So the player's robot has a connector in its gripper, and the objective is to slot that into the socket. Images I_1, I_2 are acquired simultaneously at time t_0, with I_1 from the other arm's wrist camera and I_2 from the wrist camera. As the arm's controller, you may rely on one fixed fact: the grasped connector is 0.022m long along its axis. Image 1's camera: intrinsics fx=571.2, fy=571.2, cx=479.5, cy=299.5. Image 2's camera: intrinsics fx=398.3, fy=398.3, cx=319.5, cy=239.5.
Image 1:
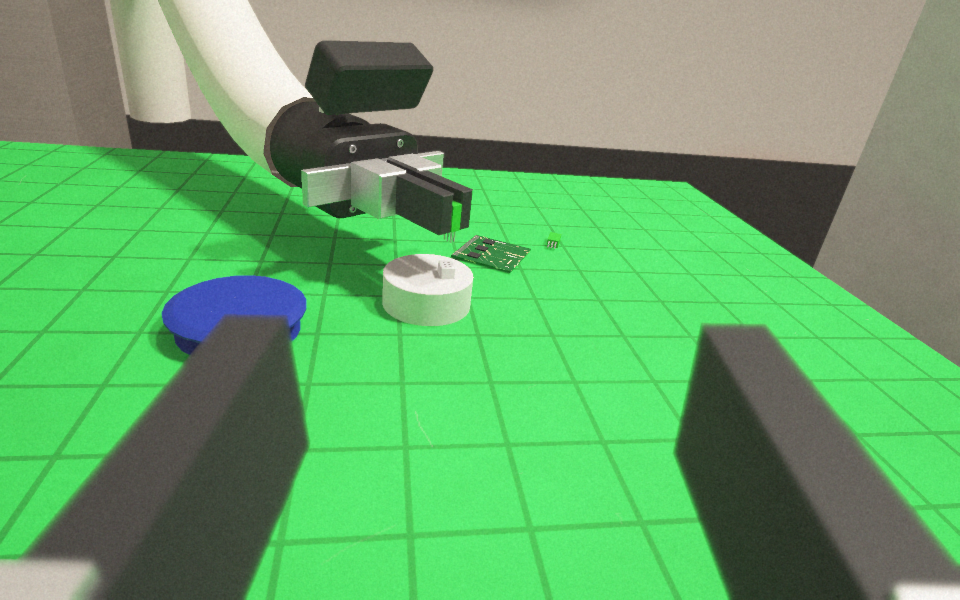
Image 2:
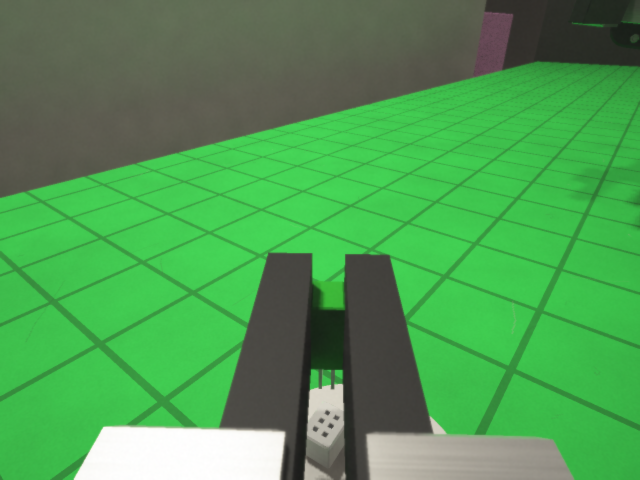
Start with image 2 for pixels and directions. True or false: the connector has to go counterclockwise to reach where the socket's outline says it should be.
False.
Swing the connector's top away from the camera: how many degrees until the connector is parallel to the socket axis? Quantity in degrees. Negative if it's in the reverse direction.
0
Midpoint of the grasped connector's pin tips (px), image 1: (449, 240)
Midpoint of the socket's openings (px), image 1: (446, 264)
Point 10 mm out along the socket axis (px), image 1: (448, 248)
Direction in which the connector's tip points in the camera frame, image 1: [-0.10, 0.87, 0.48]
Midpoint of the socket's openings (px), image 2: (326, 423)
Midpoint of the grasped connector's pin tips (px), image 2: (326, 378)
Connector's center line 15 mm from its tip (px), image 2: (327, 322)
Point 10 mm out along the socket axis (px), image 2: (326, 392)
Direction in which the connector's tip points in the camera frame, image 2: [0.00, 0.88, 0.48]
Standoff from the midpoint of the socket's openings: 14.5 mm
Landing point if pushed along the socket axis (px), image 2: (325, 423)
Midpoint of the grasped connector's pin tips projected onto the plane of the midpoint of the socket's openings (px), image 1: (447, 264)
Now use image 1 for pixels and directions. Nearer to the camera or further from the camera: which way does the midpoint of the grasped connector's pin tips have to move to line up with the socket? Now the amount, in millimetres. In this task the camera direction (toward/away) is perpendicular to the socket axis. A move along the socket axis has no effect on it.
0.1 mm nearer
